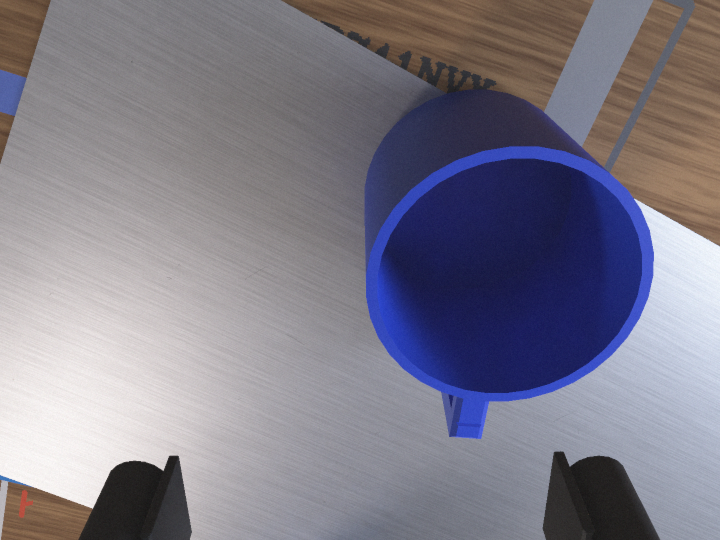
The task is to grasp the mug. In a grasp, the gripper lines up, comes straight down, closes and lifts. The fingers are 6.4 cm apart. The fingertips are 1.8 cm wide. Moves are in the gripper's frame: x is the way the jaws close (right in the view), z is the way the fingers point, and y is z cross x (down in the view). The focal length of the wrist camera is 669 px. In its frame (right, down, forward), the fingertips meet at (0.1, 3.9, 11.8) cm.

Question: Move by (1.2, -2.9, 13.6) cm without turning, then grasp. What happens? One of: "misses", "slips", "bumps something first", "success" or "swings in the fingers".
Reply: bumps something first
